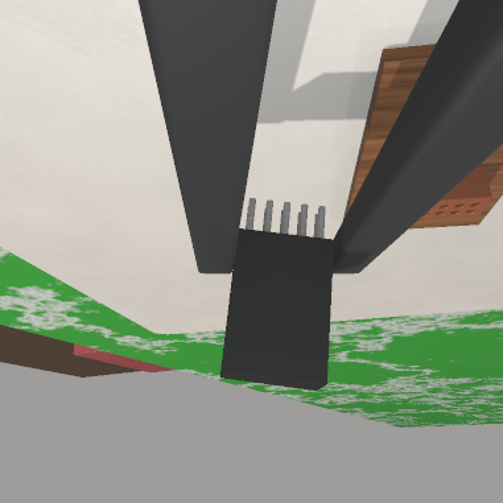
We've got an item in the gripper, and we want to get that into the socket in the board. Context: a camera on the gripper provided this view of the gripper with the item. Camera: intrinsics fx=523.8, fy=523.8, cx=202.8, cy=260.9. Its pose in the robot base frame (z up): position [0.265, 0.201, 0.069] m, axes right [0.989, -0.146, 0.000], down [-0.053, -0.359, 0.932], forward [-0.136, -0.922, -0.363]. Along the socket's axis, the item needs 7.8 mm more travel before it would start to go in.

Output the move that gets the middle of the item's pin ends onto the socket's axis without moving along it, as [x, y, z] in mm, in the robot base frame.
[37.6, -22.7, 0.0]
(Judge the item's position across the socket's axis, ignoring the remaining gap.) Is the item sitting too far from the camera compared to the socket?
No
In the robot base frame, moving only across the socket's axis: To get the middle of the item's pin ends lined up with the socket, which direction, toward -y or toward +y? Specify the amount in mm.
22.7 mm -y
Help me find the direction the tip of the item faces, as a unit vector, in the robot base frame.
[0.13, -0.01, -0.99]
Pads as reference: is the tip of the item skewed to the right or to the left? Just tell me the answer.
Right
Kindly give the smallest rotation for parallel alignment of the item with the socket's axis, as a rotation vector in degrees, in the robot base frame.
[0, 8, 0]
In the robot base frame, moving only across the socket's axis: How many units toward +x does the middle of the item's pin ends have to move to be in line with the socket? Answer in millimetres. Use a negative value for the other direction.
37.6
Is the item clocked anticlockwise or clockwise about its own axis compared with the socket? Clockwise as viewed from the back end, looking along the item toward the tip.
Clockwise
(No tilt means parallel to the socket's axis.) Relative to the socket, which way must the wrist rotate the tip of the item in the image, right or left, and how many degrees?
Left, 7 degrees
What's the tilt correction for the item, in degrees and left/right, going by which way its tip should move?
7° left
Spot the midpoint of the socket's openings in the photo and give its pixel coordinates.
(442, 210)
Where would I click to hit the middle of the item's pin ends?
(286, 207)
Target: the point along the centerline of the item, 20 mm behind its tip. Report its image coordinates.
(278, 300)
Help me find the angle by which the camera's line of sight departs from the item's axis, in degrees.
63
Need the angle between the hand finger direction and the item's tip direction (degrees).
91
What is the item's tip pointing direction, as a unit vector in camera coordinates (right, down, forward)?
[0.13, -0.93, 0.35]
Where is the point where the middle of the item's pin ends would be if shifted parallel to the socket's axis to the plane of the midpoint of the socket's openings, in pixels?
(283, 173)
